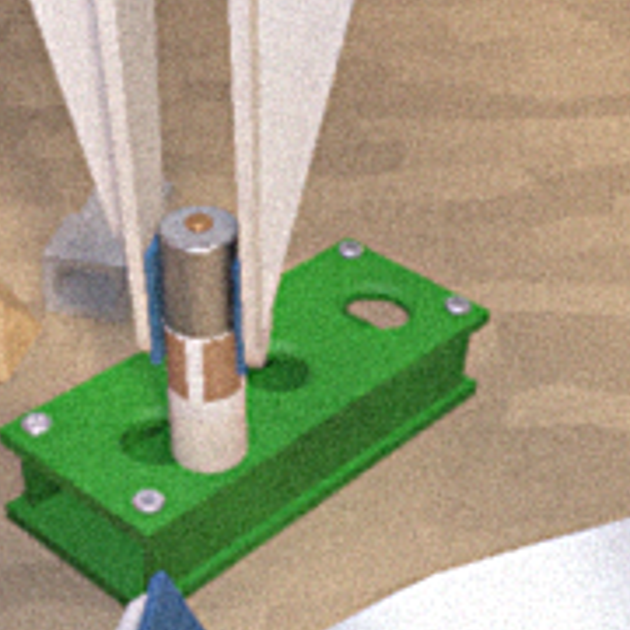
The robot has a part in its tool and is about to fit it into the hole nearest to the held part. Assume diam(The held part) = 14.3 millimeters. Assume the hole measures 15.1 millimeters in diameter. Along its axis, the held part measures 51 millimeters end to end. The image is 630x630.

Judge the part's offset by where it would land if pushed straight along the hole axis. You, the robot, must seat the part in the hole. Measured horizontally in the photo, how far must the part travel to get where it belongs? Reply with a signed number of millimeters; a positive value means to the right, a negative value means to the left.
-9.8 mm
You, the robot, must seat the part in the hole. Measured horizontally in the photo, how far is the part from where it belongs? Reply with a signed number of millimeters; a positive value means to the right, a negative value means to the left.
+9.8 mm
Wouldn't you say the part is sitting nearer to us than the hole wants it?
Yes
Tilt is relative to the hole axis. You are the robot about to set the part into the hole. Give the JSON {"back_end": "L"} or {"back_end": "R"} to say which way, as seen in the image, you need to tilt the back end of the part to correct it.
{"back_end": "R"}
